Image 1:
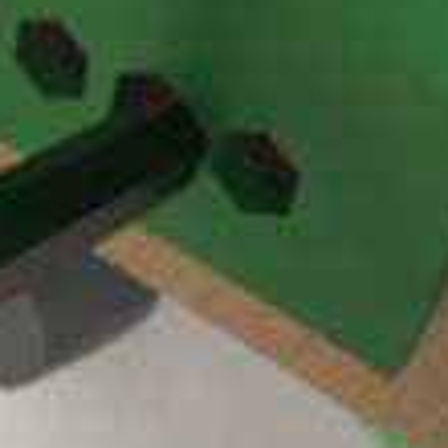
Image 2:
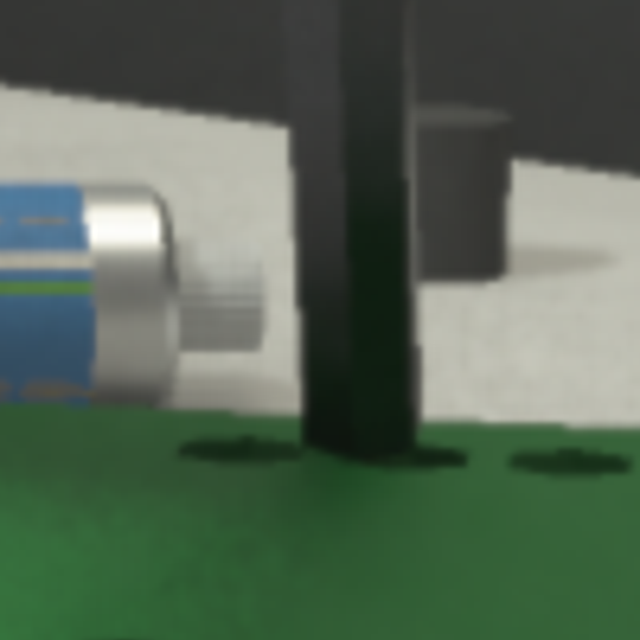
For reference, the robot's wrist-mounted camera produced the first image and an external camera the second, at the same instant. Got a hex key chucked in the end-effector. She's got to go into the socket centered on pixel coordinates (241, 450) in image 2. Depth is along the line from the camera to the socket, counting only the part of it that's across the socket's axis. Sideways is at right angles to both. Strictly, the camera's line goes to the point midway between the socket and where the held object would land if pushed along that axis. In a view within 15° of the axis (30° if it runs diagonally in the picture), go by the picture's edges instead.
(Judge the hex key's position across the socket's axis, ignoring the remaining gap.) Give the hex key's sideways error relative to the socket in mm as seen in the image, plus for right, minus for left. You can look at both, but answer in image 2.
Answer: +8.9 mm
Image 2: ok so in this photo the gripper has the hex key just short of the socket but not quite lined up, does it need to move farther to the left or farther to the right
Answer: farther to the left
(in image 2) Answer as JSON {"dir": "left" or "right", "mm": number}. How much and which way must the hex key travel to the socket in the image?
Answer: {"dir": "left", "mm": 8.9}
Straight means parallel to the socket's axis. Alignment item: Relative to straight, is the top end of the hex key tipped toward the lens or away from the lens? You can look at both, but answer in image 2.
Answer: The top end is tipped 14.0° toward the lens.
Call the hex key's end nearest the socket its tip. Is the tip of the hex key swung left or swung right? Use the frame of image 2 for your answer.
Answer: It's swung right.
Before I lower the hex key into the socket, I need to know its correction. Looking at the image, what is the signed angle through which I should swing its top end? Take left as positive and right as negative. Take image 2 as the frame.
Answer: -2.1°
